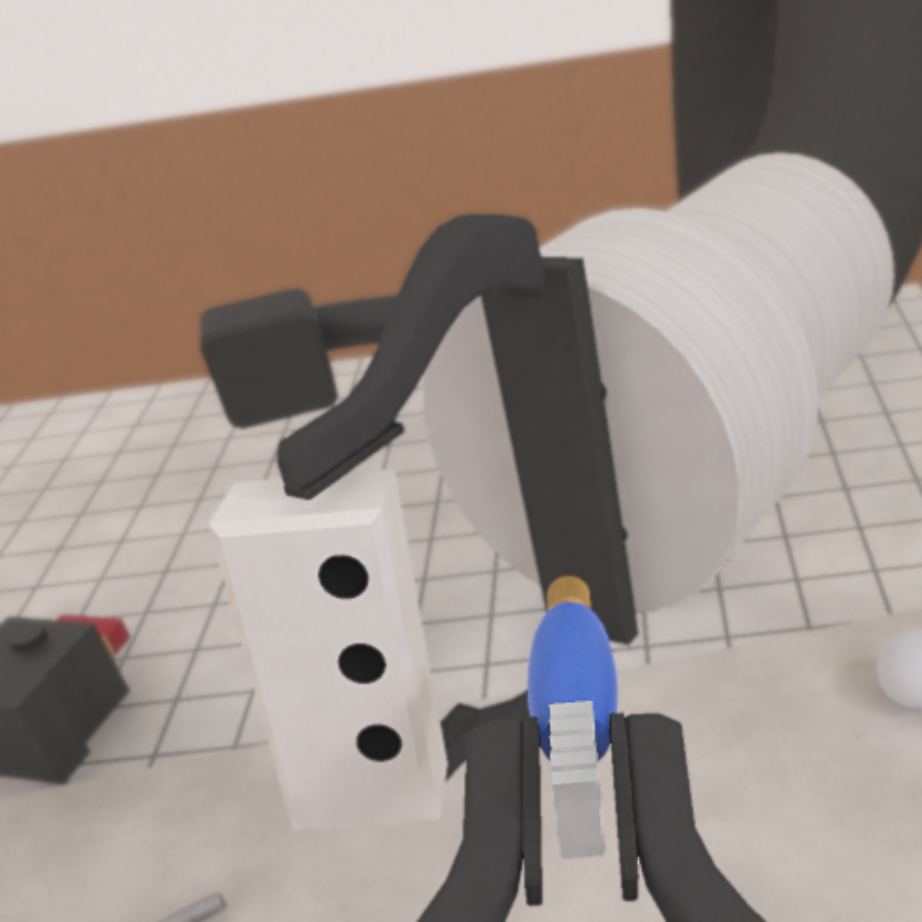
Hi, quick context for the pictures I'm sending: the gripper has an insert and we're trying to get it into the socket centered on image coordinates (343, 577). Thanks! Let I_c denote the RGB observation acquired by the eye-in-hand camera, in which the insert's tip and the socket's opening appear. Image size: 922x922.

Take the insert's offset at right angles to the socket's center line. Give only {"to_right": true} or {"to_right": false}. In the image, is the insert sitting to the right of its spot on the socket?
{"to_right": true}
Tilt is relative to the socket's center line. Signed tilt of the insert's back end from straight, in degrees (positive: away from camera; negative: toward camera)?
+2°
